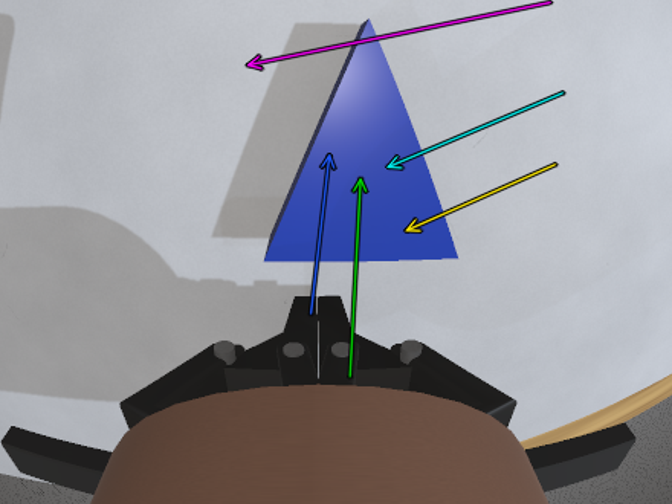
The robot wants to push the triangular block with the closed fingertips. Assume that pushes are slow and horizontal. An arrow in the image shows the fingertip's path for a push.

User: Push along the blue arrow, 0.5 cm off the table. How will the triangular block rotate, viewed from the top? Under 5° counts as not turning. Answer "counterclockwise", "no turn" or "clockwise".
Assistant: clockwise
